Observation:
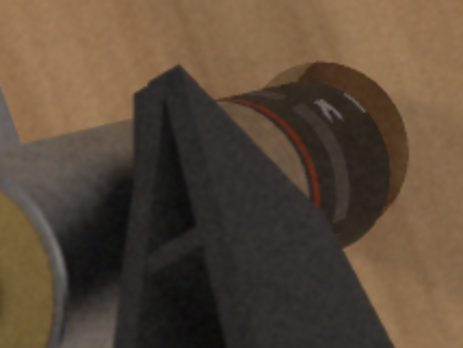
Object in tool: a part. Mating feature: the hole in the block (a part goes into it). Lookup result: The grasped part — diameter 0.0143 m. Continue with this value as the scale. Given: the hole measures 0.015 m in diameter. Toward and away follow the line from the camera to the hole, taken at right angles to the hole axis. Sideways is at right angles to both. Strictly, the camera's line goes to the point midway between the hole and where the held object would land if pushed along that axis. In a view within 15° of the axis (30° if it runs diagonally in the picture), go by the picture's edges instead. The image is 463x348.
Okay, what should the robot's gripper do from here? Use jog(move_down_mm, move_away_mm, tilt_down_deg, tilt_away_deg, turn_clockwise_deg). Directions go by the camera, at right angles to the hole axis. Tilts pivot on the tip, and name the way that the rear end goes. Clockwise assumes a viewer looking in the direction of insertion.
jog(-0.8, 0.0, 4, -6, 0)
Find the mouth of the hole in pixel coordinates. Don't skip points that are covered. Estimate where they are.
(324, 148)
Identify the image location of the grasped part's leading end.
(311, 166)
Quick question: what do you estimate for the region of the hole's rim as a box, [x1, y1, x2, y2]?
[242, 61, 408, 234]
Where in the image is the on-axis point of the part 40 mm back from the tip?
(52, 256)
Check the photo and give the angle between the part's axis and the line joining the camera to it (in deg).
25°
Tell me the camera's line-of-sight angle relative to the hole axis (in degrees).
18°
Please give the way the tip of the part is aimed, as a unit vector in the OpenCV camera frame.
[0.46, 0.03, 0.89]
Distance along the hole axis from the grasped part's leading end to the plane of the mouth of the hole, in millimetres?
5.5 mm
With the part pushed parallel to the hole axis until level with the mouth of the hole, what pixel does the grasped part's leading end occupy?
(328, 156)
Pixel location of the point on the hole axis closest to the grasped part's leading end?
(306, 157)
